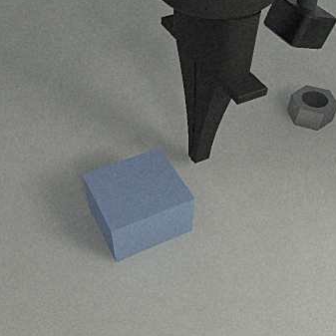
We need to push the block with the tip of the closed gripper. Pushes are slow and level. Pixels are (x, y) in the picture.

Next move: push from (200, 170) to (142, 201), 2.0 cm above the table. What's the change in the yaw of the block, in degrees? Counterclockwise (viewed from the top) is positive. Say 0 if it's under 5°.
0

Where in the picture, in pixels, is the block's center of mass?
(138, 203)
